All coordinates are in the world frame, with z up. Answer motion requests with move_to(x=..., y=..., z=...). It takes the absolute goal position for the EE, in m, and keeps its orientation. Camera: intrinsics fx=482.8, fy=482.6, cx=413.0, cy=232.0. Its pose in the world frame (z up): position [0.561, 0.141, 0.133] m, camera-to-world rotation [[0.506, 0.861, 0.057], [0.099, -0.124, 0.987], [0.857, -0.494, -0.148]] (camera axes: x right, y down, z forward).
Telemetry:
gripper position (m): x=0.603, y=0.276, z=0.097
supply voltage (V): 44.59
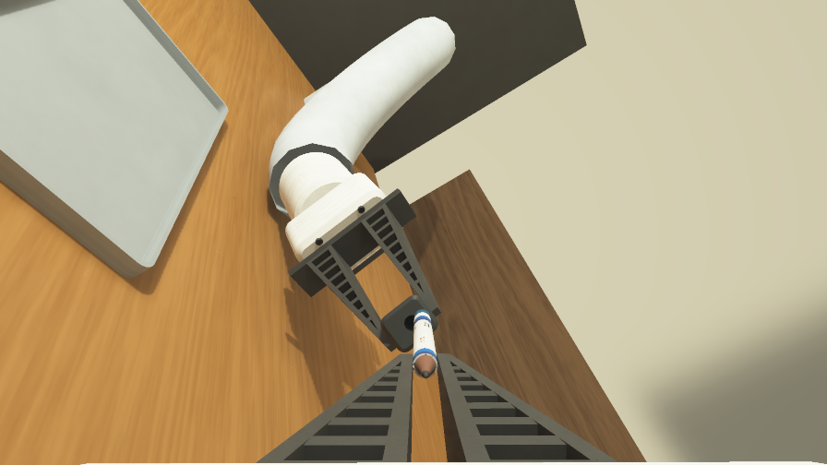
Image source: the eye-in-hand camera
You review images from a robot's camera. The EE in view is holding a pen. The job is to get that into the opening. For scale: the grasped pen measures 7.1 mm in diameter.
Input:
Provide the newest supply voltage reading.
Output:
44.59 V
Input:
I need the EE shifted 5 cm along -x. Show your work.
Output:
Now at x=0.603, y=0.276, z=0.097
Move by x=-0.050, y=0.000, z=0.000
x: 0.603 - 0.050 = 0.553
y: 0.276 + 0.000 = 0.276
z: 0.097 + 0.000 = 0.097
Answer: move_to(x=0.553, y=0.276, z=0.097)
